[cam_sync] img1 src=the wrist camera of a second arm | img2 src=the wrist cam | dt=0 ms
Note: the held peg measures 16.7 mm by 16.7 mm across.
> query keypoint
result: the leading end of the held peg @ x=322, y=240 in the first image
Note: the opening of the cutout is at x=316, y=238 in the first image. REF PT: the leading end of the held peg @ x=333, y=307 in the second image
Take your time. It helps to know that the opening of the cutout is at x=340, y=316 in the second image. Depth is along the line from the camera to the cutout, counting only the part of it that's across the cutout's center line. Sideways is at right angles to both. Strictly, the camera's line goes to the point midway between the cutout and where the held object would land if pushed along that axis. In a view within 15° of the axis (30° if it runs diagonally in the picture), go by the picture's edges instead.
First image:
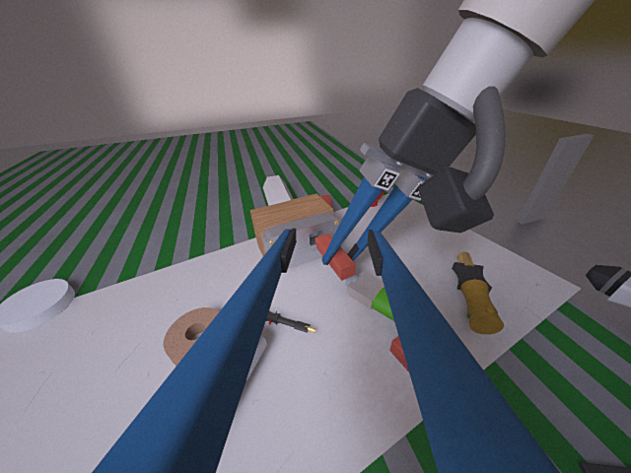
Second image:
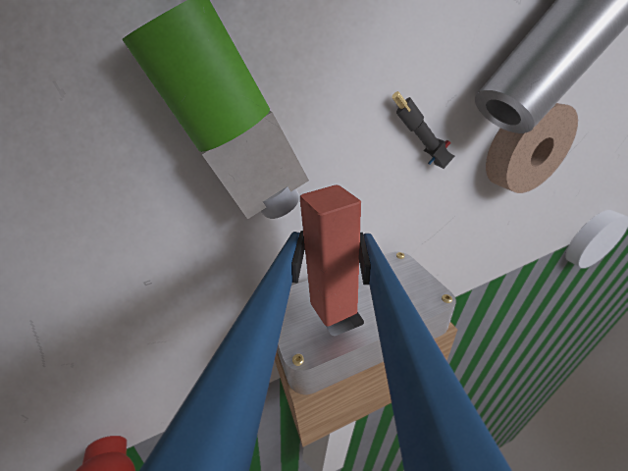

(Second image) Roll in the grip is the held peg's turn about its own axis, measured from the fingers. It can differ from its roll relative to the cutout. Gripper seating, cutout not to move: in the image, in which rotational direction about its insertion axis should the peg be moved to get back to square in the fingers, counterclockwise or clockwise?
Clockwise
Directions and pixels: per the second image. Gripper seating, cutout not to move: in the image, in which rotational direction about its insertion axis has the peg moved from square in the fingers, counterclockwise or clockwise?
Counterclockwise
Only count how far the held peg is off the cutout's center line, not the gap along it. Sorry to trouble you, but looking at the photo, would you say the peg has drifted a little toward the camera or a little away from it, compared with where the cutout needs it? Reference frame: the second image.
toward
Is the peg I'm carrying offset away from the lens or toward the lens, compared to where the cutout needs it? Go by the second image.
It's offset toward the lens.
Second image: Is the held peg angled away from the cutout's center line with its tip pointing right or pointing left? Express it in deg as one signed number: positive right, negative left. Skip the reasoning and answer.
0
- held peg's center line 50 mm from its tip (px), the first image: x=345, y=268
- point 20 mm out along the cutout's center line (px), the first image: x=324, y=247
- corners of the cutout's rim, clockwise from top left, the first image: x=309, y=234, x=323, y=229, x=323, y=241, x=309, y=246
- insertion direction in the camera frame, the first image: [-0.43, -0.52, 0.74]
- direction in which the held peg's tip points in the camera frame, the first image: [-0.43, -0.52, 0.74]
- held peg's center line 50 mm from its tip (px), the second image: x=330, y=212
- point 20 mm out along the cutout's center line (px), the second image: x=340, y=286
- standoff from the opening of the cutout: 8.2 mm
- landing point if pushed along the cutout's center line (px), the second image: x=333, y=319
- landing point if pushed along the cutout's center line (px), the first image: x=319, y=237
